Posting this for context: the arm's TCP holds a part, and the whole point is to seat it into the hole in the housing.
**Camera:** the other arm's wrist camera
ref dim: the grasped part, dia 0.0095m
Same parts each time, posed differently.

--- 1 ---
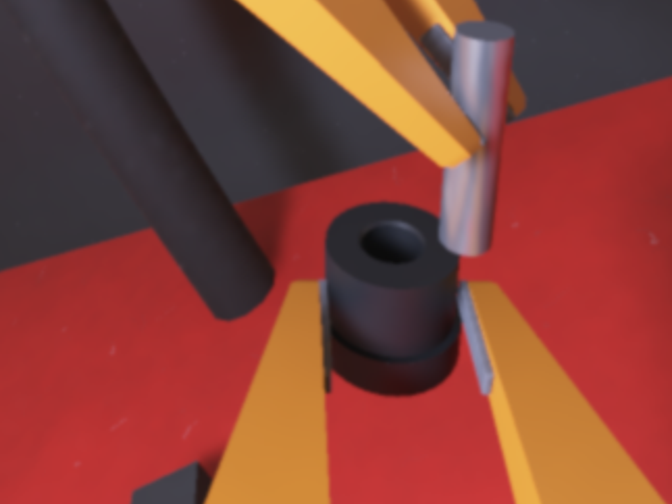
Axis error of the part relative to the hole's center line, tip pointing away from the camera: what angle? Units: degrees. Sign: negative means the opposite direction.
0
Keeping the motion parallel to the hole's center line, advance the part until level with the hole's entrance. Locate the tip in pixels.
(461, 275)

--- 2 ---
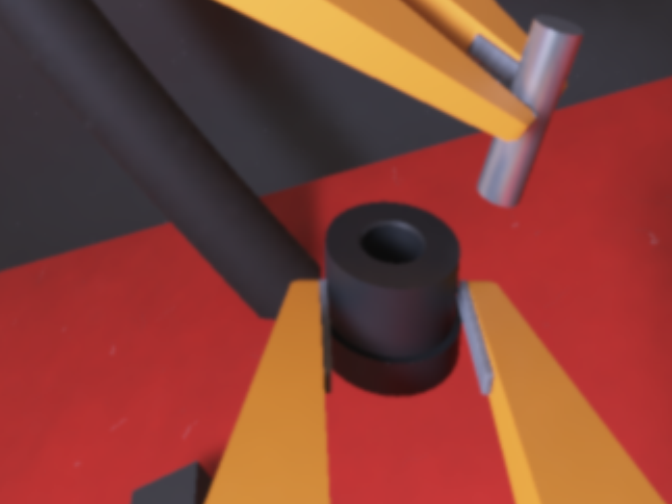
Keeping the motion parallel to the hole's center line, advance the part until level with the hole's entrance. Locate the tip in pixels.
(498, 197)

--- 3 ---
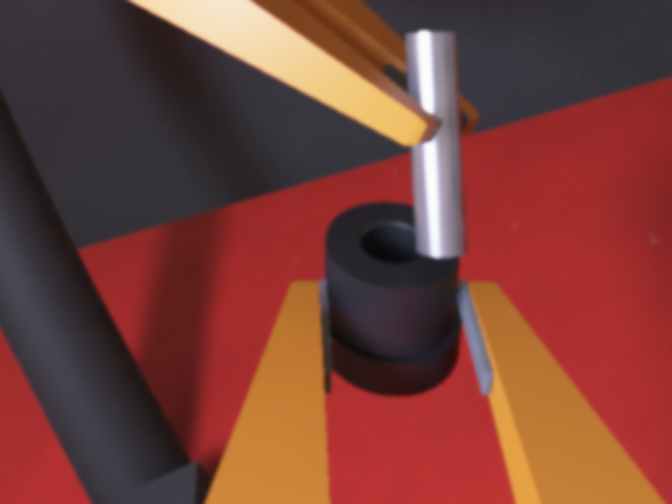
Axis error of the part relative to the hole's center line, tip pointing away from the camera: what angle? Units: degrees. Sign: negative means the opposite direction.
-24
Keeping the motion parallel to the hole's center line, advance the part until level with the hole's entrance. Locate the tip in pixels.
(440, 267)

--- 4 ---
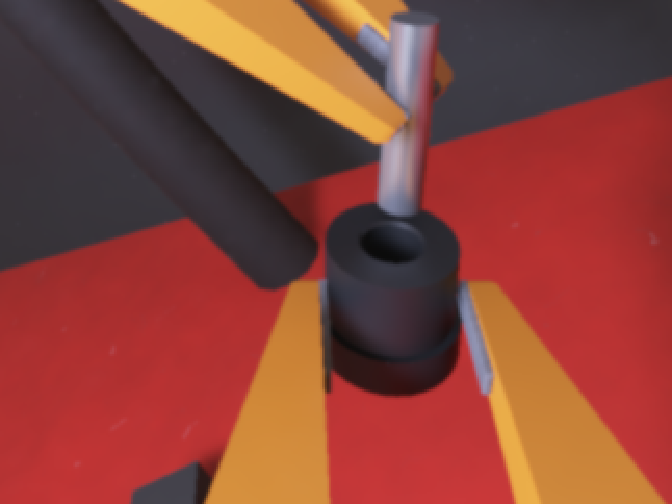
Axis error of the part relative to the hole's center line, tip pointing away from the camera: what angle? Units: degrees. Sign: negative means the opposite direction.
-3
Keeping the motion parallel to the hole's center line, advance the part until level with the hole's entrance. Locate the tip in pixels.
(399, 214)

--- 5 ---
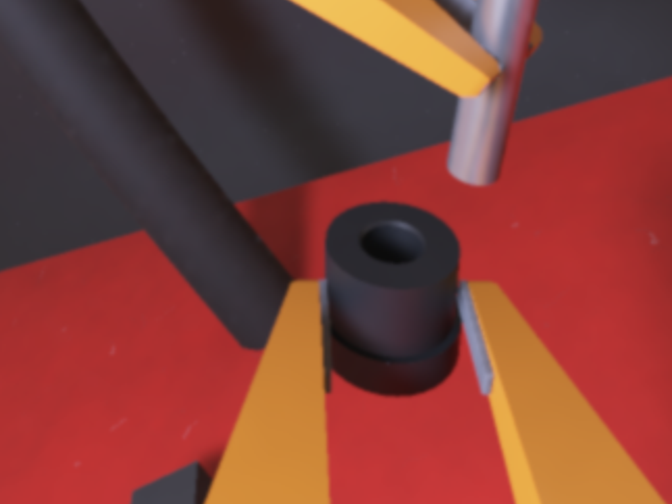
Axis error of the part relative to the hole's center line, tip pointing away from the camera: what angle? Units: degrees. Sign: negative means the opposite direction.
3
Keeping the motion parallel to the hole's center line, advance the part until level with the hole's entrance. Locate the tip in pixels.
(464, 261)

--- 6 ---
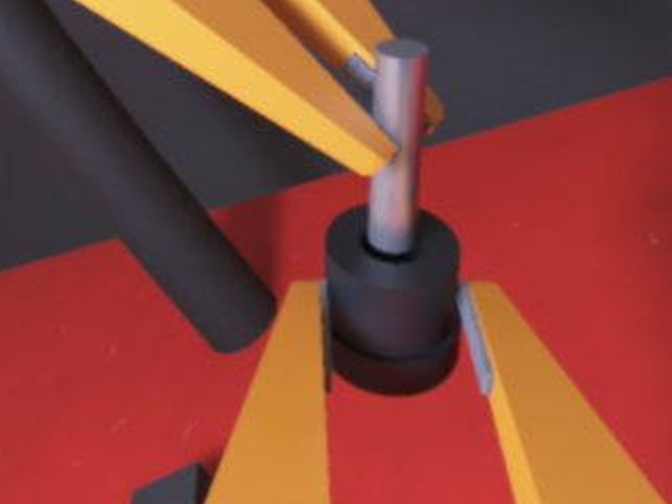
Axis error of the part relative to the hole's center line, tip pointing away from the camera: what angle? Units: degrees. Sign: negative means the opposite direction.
0
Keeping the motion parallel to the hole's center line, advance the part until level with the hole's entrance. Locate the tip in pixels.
(391, 241)

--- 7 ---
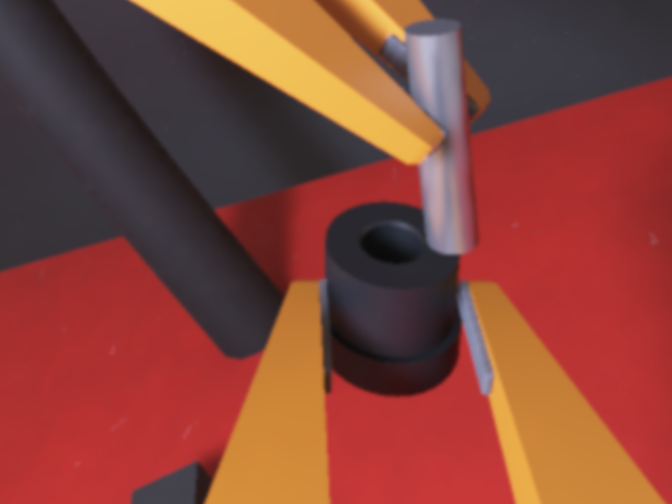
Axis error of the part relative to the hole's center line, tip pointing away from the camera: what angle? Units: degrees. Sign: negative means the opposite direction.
-3
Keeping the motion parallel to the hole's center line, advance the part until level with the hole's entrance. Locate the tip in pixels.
(450, 273)

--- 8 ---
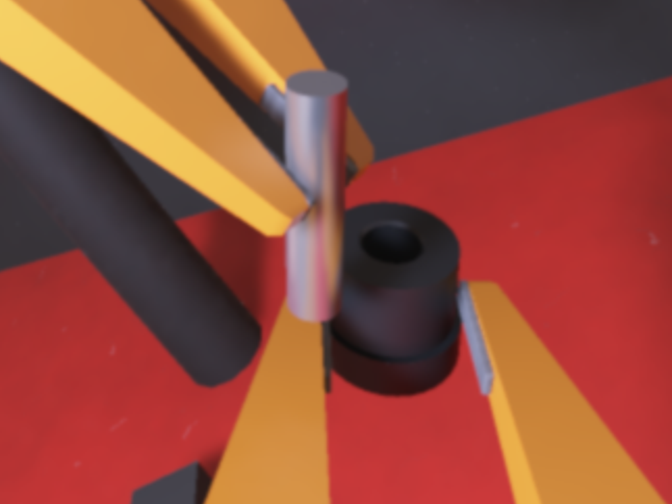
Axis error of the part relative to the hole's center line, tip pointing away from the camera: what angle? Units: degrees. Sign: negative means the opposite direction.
0
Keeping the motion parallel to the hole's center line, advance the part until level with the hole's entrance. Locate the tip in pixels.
(314, 320)
